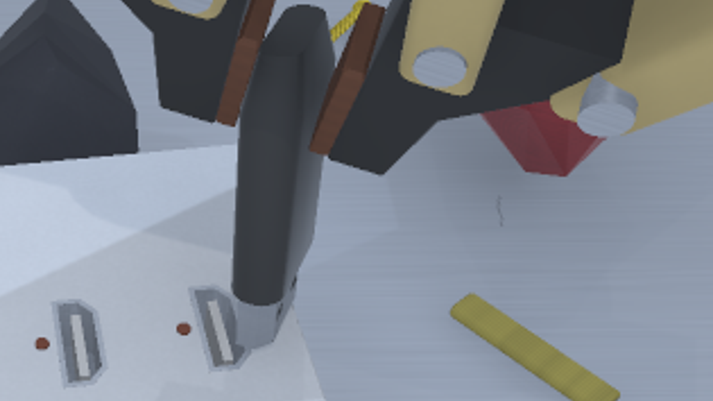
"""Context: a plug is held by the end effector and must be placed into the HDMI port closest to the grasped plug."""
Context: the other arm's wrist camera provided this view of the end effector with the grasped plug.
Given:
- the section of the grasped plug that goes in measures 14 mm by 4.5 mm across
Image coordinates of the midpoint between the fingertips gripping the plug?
(281, 107)
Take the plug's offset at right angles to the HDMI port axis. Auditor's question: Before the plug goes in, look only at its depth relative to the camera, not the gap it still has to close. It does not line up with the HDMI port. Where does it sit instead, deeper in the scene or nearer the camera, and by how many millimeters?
Deeper in the scene, 2 mm
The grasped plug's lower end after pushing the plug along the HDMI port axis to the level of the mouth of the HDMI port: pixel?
(267, 320)
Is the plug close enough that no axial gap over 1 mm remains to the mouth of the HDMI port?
yes
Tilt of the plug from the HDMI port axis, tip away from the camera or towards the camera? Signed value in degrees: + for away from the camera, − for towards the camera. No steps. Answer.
-4
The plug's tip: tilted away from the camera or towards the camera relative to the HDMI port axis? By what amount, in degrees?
towards, 4 deg
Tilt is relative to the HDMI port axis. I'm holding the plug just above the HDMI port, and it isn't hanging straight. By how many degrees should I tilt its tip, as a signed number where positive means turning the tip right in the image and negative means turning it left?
-5°
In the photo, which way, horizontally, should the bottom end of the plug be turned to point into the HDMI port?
Left
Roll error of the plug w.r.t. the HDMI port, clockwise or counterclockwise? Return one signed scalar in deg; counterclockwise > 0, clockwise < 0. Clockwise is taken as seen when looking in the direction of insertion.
-32
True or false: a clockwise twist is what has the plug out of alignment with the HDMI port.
True
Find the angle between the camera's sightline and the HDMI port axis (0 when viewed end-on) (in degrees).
43 deg
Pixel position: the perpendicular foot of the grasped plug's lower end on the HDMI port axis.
(221, 322)
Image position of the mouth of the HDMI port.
(220, 326)
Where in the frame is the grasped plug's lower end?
(268, 316)
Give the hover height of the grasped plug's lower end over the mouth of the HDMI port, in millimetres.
1 mm
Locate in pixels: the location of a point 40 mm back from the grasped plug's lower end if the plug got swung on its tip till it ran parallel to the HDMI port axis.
(321, 51)
